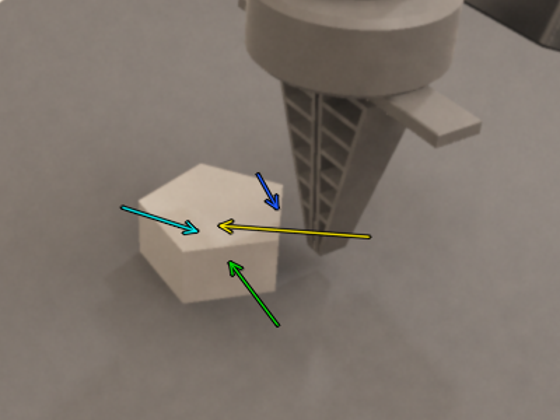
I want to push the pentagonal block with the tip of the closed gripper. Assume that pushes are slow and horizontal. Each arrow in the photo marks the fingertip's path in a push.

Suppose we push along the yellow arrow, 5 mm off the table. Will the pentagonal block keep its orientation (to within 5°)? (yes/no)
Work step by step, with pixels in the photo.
The push goes from [369, 236] to [220, 225].
In the photo, it goes mostly left.
The center of mass is at [216, 232]. Projected to the push's height, it's at [215, 247].
The push's line passes above the center of mass.
Pushing left, above the center of mass, turns it counterclockwise.
Answer: no
